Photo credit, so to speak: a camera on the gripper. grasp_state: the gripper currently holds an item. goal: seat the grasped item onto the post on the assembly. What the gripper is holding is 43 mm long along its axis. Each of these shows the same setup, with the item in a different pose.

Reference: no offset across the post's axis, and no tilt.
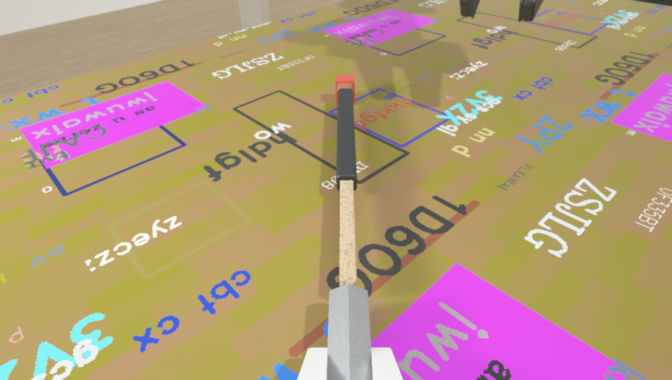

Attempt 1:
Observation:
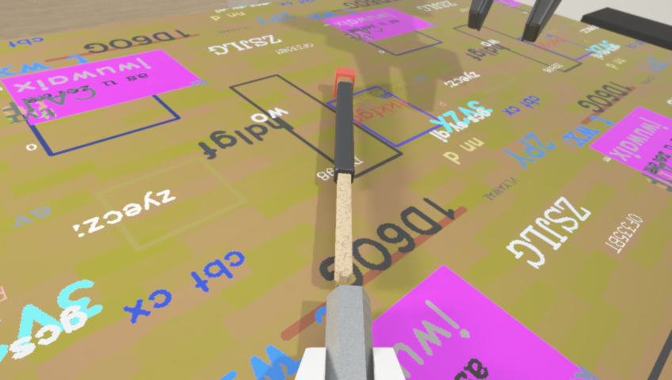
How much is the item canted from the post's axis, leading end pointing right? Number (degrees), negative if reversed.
0
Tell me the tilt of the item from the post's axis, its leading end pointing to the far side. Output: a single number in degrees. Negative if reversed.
1
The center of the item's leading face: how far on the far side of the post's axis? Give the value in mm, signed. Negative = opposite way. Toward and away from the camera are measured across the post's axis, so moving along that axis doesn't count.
-1.5
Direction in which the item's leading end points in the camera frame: [0.02, -0.63, 0.78]

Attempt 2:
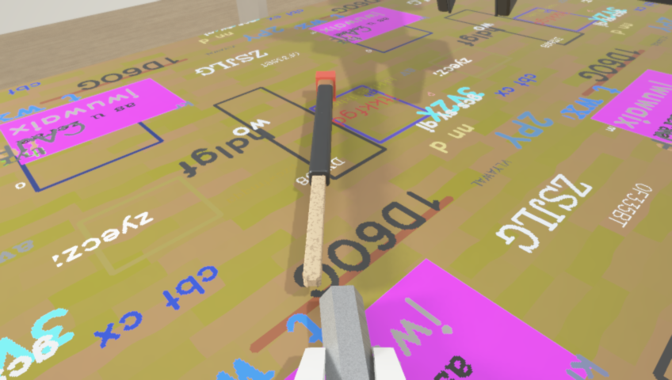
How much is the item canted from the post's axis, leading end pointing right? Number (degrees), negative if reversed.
-6
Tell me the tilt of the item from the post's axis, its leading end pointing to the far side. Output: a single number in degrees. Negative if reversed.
1
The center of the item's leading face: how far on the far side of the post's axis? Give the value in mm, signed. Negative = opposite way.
2.5
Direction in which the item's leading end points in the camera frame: [-0.09, -0.62, 0.78]

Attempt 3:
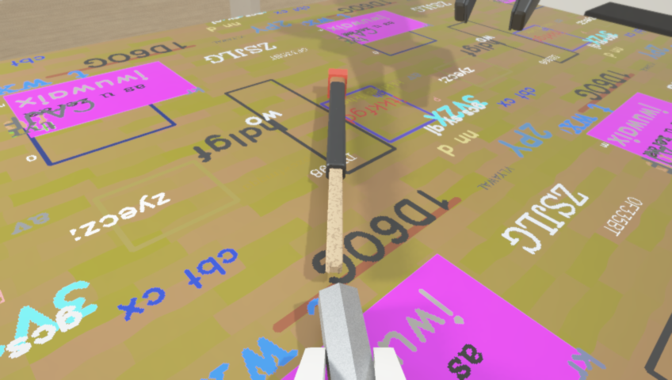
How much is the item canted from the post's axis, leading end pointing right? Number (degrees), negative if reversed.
-9
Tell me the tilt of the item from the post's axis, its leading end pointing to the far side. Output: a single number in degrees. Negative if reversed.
-3
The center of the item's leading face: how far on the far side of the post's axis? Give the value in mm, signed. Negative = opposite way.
0.1
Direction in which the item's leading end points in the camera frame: [-0.14, -0.66, 0.74]

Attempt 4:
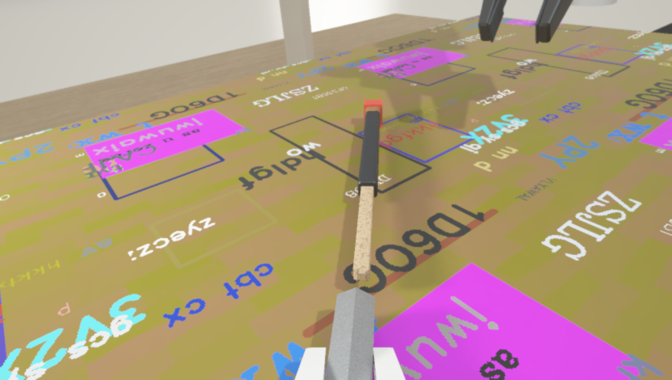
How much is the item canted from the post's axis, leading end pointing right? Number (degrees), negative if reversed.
0
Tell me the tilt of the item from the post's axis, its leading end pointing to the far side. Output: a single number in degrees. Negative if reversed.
2
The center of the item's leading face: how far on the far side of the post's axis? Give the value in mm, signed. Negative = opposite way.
1.2
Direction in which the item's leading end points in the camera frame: [0.11, -0.50, 0.86]

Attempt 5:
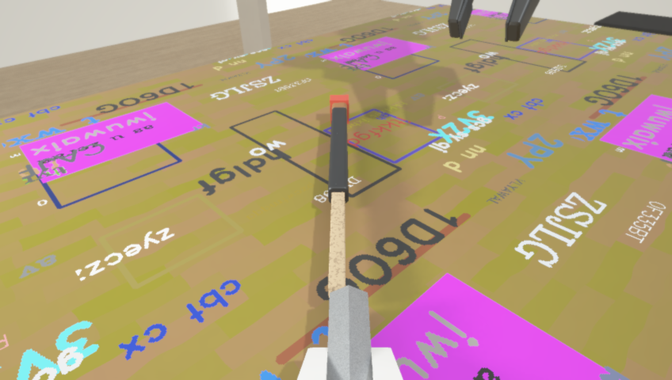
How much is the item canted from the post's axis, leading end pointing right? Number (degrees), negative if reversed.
0
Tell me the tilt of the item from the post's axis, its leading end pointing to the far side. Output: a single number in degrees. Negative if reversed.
0
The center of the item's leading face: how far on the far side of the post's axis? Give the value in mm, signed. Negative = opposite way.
0.2
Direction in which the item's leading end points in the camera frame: [0.02, -0.57, 0.82]

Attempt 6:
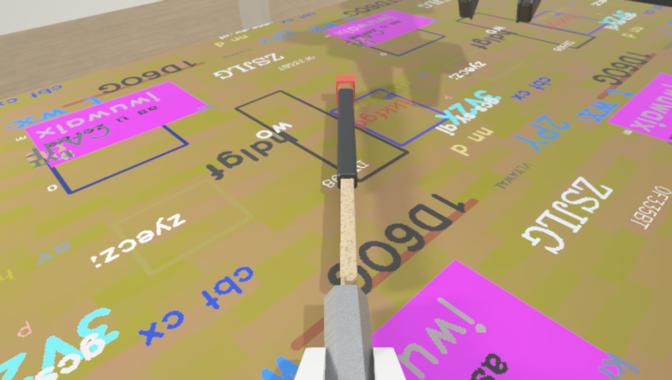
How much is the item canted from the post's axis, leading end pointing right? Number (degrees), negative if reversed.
-2
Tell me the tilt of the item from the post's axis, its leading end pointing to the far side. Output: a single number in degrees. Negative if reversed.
-1
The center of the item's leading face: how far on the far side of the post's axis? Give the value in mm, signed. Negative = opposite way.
-1.8
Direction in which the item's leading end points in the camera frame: [-0.03, -0.63, 0.77]

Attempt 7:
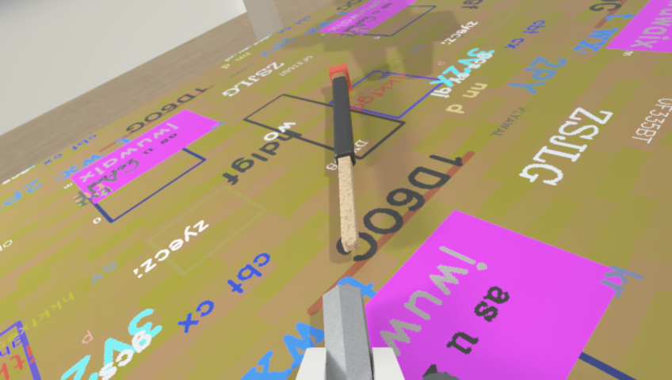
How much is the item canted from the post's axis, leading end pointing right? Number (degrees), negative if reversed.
-3
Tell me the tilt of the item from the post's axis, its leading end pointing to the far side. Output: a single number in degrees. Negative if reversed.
0
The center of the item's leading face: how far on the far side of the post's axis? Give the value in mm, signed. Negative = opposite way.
0.7
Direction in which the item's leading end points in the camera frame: [-0.06, -0.61, 0.79]
